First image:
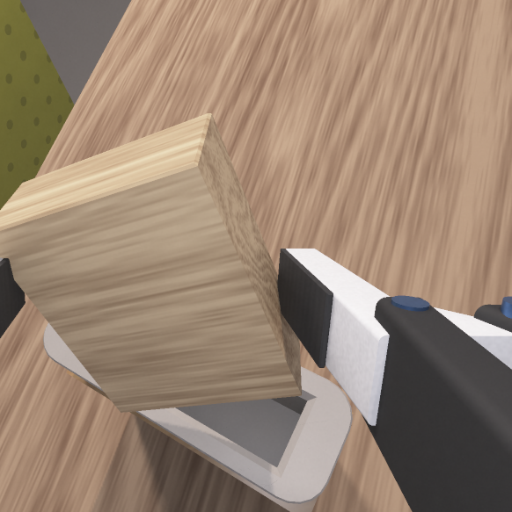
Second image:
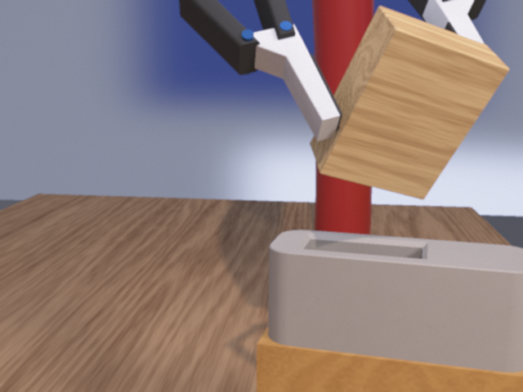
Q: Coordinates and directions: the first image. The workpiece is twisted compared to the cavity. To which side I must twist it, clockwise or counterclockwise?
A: Clockwise
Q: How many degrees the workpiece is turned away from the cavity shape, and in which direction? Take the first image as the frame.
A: 28° counterclockwise
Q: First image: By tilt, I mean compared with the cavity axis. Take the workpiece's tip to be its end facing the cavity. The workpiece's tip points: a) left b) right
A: b
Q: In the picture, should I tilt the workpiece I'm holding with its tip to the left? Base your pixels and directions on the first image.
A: Yes
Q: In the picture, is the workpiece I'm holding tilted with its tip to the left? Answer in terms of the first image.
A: No
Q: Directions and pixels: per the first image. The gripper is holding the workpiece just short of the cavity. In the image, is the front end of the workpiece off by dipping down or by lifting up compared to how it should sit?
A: down
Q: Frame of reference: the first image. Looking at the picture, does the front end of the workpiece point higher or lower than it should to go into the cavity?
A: lower
